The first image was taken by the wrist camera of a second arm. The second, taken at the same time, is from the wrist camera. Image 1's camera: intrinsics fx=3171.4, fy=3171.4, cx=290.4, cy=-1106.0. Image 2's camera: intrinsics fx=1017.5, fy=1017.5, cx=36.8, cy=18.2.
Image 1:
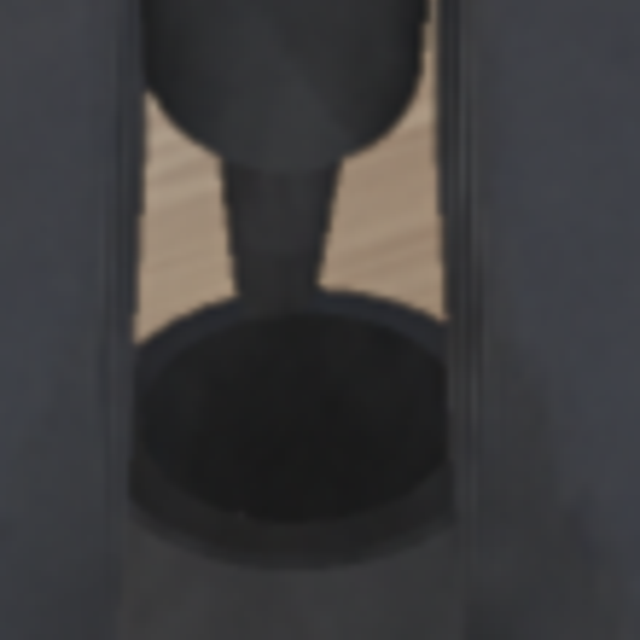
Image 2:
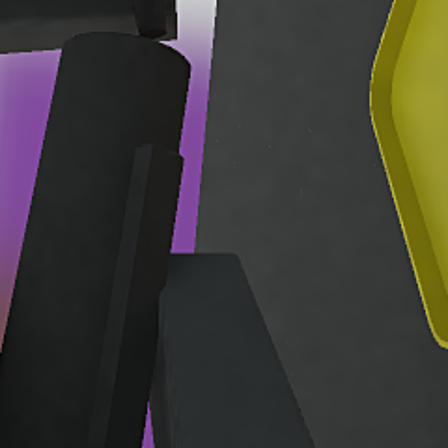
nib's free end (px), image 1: (276, 278)
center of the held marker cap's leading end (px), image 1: (301, 412)
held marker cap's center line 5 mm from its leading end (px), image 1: (305, 542)
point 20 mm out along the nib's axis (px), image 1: (263, 638)
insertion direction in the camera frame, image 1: [0.02, -0.88, -0.47]
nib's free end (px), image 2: (153, 34)
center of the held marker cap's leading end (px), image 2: (126, 57)
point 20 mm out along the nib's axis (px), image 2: (183, 208)
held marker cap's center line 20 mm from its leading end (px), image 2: (95, 233)
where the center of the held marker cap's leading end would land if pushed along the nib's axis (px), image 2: (123, 36)
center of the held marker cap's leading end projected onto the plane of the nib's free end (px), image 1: (303, 364)
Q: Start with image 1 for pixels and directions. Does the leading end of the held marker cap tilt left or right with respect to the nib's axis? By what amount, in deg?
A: left, 4°
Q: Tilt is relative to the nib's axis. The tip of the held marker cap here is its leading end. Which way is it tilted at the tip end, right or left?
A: left
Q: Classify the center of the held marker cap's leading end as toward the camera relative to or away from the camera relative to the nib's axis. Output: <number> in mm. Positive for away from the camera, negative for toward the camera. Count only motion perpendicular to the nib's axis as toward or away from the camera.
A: -3
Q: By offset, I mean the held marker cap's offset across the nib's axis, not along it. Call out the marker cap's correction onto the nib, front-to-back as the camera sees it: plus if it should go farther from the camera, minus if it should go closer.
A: +3 mm
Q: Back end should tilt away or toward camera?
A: away
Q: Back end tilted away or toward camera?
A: toward
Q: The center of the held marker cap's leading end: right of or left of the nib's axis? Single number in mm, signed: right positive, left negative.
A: 1
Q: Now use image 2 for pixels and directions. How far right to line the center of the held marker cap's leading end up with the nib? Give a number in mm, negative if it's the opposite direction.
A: 3
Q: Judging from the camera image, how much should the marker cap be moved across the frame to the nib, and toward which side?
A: 3 mm toward the right
